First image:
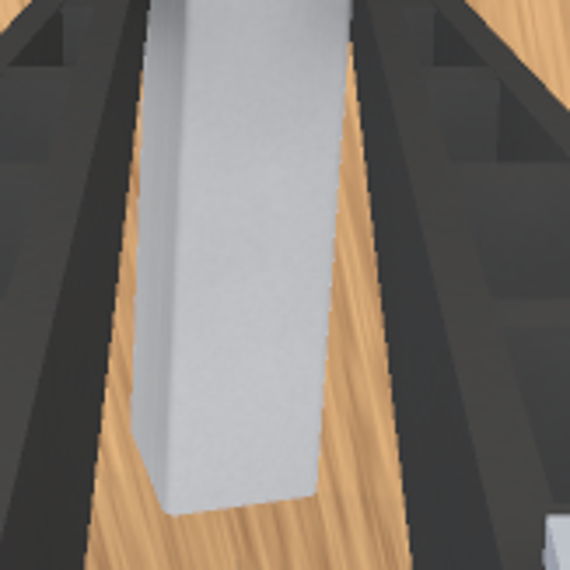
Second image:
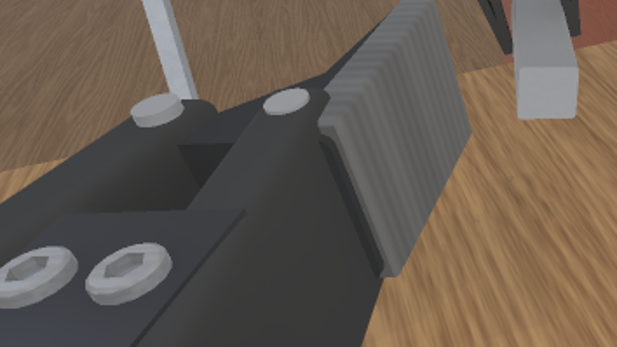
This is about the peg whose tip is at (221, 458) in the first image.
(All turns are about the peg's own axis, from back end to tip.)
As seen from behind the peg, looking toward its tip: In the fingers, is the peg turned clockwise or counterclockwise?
Counterclockwise
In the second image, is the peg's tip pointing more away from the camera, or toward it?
Toward
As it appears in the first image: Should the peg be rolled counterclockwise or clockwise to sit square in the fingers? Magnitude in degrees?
Clockwise, 16.7 degrees
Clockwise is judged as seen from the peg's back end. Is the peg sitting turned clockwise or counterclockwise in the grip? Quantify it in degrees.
Counterclockwise, 16.7 degrees
